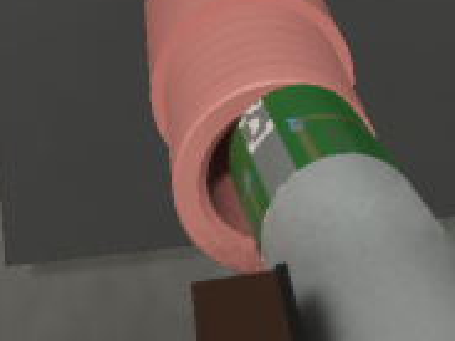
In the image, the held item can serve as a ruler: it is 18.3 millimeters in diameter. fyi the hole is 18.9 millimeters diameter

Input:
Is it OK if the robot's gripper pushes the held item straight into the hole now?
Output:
No. Swing the held item's back end 5° left and 6° farther from the camera, pivoting on its tip. Move the held item 3 mm left and 4 mm farther from the camera. Then guide it straight in.
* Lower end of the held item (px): [298, 153]
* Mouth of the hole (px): [279, 180]
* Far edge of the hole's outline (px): [298, 243]
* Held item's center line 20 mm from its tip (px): [340, 232]
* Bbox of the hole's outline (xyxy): [207, 113, 349, 247]
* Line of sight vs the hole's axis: 34°
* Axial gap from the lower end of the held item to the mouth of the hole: 1 mm
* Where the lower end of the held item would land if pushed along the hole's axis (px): [296, 147]
